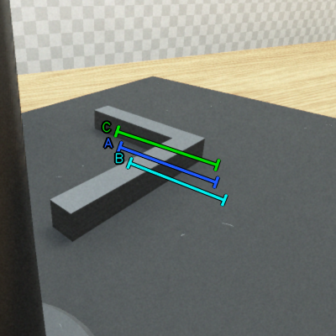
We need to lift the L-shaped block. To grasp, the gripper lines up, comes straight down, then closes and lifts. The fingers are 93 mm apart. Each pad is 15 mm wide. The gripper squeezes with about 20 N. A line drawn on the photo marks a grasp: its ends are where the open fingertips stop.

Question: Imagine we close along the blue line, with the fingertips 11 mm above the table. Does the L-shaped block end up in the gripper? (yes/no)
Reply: yes
